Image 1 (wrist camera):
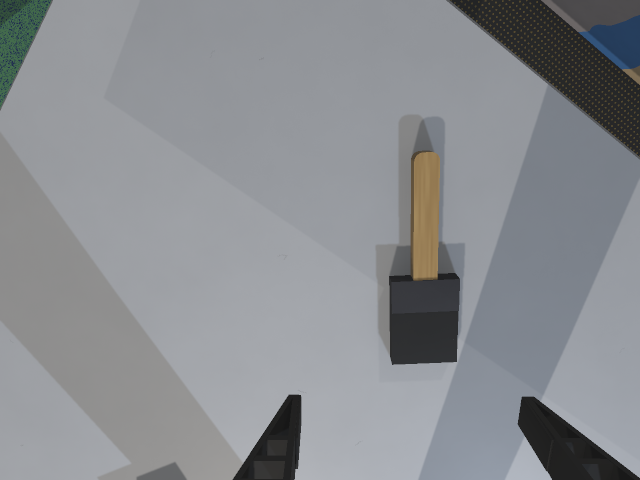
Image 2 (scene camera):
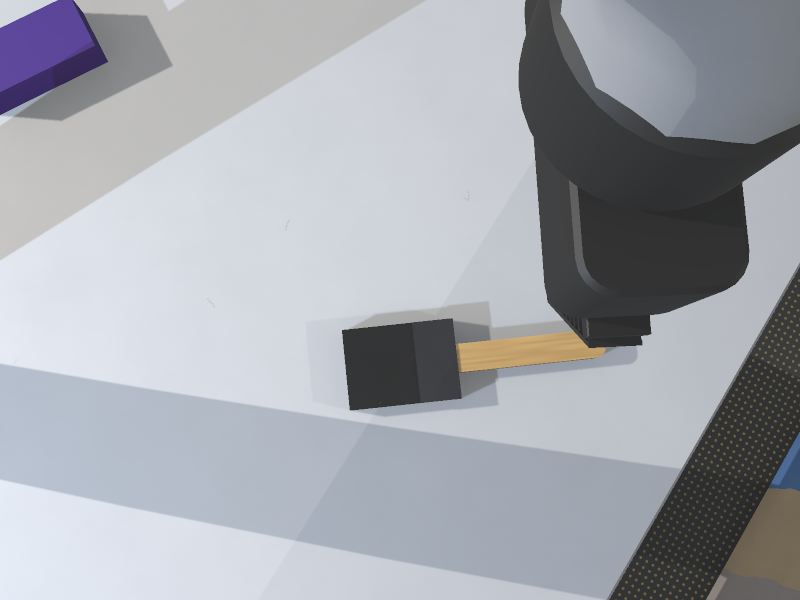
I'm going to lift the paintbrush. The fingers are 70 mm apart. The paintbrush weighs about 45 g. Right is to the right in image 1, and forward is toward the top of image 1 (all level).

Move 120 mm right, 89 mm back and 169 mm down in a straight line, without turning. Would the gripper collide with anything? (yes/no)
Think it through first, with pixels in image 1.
Path of the gripper's tip: (410, 409) to (524, 365)
Height above the table: 203 mm to 35 mm
Nothing is in the way.
Answer: no
